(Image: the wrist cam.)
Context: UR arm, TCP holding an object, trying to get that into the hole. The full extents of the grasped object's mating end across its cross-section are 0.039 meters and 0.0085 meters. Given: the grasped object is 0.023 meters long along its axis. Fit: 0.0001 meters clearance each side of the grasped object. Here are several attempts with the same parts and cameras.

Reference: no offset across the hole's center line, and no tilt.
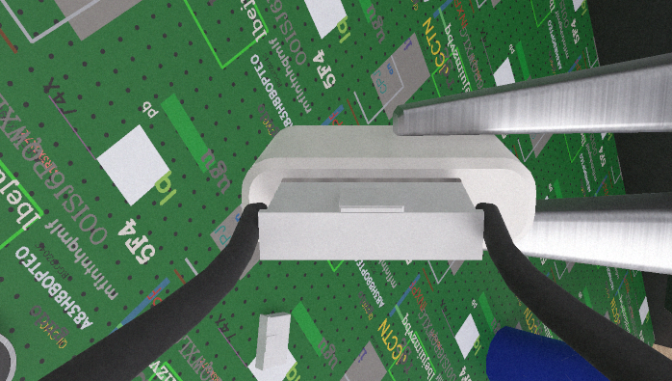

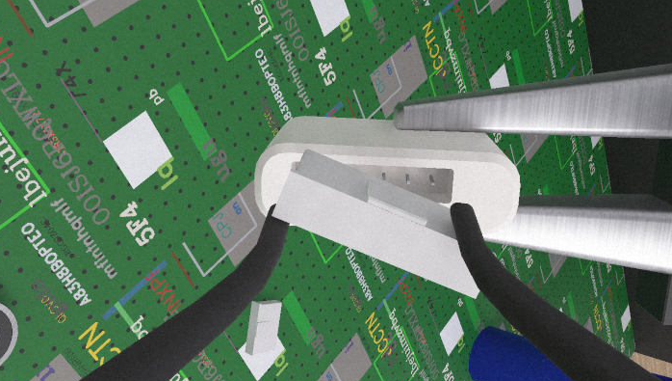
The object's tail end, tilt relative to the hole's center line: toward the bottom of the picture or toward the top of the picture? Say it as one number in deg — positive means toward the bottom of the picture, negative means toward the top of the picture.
0.0

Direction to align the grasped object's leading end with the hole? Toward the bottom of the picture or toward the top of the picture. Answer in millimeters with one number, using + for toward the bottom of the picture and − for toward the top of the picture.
0.9

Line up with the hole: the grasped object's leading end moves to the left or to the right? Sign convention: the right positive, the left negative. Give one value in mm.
-2.4

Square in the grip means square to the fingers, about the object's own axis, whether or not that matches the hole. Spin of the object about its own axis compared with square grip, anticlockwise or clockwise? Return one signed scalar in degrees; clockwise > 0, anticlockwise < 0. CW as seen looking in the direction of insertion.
23.3

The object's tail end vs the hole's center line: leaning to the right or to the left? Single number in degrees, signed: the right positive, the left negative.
0.0

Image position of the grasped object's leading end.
(383, 201)

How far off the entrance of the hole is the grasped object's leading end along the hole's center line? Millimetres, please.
Hard to tell when looking along the axis: probably 7 to 24 mm. A look from the side would settle it.

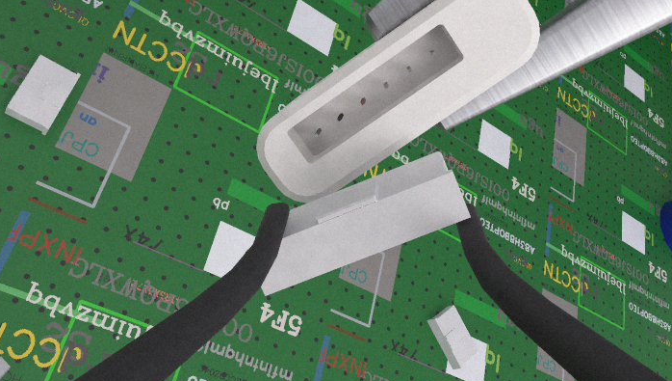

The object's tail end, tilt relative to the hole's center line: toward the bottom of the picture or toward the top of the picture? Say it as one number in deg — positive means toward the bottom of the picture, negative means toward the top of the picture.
0.4

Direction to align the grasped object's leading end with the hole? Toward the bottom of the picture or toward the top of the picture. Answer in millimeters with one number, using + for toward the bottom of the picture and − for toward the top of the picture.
-22.6

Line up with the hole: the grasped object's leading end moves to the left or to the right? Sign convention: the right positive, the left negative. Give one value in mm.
2.6

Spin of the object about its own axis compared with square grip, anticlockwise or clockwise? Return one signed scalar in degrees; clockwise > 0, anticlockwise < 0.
-22.4

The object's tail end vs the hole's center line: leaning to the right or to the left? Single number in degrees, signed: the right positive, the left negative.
-0.5

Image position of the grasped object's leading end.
(362, 202)

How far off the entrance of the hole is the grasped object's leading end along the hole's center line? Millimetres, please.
Hard to tell when looking along the axis: probably 0 to 4 mm. A look from the side would settle it.

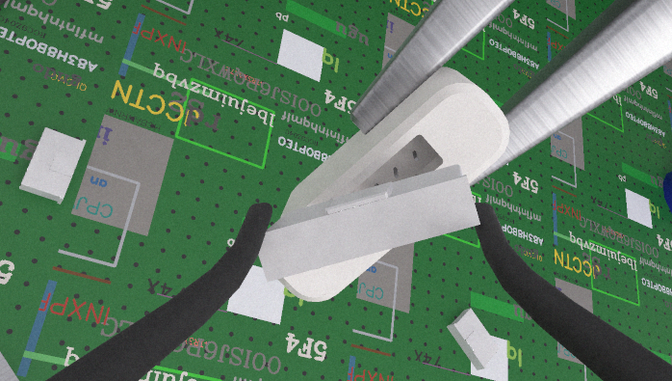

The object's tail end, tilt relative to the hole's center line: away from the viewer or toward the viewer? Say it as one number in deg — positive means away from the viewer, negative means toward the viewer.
-6.0

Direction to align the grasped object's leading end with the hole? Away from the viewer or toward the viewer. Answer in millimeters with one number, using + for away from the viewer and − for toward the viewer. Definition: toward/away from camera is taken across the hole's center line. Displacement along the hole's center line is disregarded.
1.9

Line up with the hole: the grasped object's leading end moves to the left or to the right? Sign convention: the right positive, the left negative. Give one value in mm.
-2.2

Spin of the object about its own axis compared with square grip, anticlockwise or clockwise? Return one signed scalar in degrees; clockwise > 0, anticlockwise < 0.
-16.8

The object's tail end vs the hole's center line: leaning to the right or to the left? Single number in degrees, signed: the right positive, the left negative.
-5.9

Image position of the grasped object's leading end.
(376, 207)

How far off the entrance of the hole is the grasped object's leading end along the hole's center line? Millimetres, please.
9.6 mm

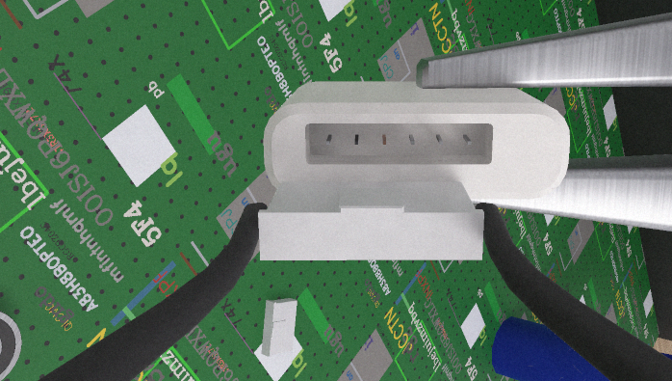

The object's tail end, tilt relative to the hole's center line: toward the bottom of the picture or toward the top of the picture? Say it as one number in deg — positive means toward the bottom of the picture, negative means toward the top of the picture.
0.2

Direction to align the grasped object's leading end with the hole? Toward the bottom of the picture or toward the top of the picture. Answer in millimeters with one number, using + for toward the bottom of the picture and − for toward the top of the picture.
-12.2

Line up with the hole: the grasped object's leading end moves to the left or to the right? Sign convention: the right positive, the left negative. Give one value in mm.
5.8

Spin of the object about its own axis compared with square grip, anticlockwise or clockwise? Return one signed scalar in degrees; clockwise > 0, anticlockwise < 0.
0.0

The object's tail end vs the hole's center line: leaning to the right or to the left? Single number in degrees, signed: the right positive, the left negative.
0.1

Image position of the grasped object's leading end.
(371, 200)

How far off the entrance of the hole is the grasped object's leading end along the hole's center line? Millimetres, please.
Hard to tell when looking along the axis: probably 0 to 4 mm. A look from the side would settle it.

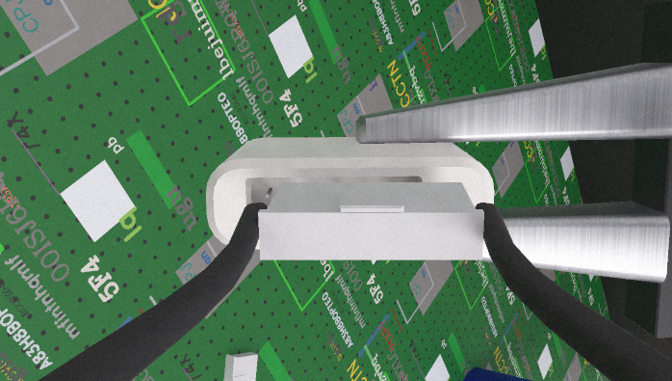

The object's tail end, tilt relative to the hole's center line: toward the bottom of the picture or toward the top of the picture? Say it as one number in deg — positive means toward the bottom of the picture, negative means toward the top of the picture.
4.3

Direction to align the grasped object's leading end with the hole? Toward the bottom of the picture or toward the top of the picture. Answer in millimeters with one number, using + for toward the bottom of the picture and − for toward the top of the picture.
0.2

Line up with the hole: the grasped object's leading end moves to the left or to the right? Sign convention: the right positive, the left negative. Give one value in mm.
-8.0

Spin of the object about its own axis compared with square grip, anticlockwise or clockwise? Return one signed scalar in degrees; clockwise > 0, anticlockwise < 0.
0.0

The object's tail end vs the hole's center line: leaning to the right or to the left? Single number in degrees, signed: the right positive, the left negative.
-2.7

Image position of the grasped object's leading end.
(371, 201)

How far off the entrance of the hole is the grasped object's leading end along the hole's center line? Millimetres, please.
Hard to tell when looking along the axis: probably 0 to 11 mm. A look from the side would settle it.
